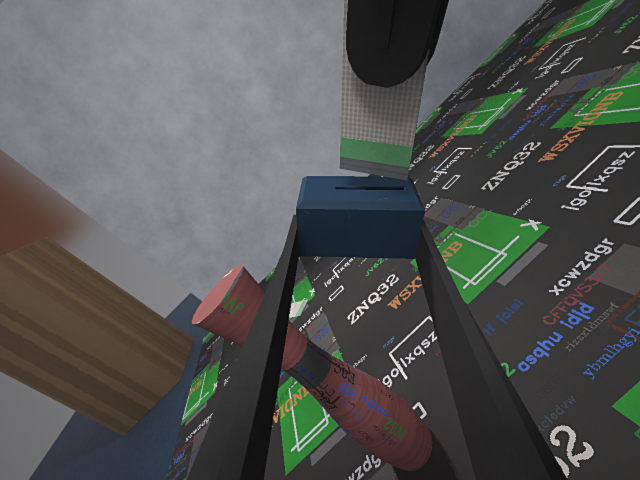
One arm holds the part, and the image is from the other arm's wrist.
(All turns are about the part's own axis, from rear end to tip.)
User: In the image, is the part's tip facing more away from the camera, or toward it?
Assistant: Away
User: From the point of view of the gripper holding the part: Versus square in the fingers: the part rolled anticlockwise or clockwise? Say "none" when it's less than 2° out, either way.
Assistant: Anticlockwise
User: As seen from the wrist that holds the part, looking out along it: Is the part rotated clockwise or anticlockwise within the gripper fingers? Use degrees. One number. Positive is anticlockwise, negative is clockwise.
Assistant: 8
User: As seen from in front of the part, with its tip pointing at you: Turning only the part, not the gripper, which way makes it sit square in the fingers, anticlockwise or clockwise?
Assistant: Anticlockwise
